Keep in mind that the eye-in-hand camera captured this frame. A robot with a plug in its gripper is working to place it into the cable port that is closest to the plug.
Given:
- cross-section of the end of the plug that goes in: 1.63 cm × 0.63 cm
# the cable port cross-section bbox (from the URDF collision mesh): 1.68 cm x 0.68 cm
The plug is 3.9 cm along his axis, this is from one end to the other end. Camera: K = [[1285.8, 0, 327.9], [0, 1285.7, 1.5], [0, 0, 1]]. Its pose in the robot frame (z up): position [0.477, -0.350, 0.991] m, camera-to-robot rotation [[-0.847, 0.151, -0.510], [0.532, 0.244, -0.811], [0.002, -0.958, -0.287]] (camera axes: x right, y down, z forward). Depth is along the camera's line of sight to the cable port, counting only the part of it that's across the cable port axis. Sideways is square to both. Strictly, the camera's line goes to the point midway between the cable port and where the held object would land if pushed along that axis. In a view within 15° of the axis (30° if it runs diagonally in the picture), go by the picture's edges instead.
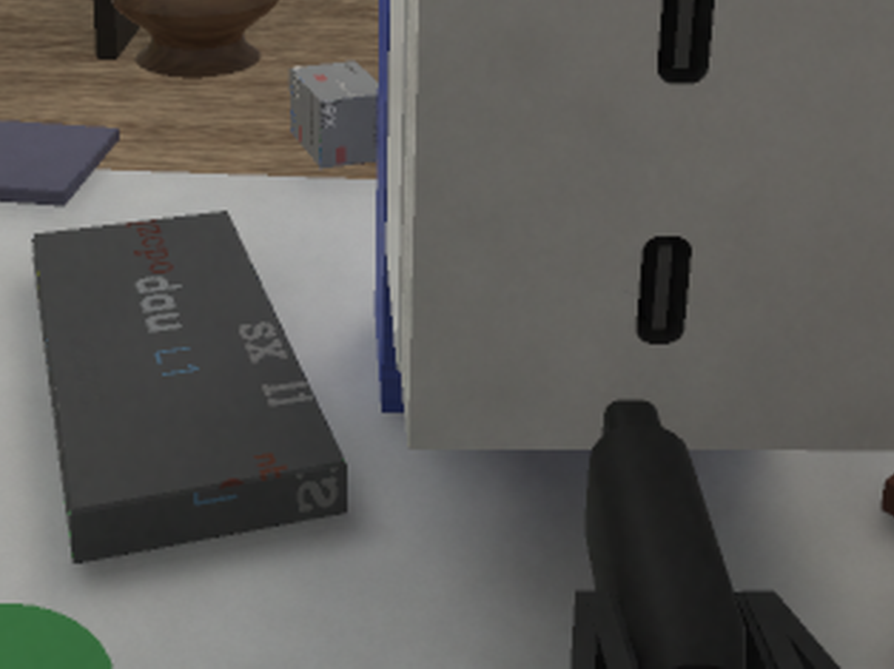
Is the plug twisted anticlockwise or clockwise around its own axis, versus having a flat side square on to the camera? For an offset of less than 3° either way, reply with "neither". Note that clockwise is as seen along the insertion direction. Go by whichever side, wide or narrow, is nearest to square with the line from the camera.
Clockwise
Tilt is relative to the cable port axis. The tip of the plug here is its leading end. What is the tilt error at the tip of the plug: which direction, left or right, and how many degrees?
Right, 4°
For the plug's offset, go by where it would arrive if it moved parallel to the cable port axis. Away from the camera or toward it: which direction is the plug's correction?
Toward the camera.
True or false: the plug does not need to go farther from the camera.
True
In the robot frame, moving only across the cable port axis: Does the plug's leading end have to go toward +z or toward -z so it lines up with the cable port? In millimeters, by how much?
6.8 mm +z
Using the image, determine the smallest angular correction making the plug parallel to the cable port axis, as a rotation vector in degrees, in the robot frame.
[1, -1, 3]
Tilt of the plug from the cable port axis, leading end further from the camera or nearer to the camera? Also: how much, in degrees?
0°
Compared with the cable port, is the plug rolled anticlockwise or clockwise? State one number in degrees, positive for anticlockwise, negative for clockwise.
0
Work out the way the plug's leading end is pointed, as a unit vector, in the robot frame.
[-0.58, -0.81, 0.03]
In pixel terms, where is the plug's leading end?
[626, 456]
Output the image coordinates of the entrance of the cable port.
[663, 290]
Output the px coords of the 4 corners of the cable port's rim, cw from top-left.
[643, 236], [693, 236], [683, 344], [634, 344]
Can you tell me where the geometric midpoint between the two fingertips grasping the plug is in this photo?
[669, 646]
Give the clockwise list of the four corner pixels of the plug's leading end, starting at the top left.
[604, 397], [658, 399], [648, 513], [595, 511]
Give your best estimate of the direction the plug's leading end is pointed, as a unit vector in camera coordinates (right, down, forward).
[0.06, -0.31, 0.95]
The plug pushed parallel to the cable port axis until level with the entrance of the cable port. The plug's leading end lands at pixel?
[583, 333]
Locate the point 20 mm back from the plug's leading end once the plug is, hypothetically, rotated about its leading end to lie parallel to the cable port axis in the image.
[669, 574]
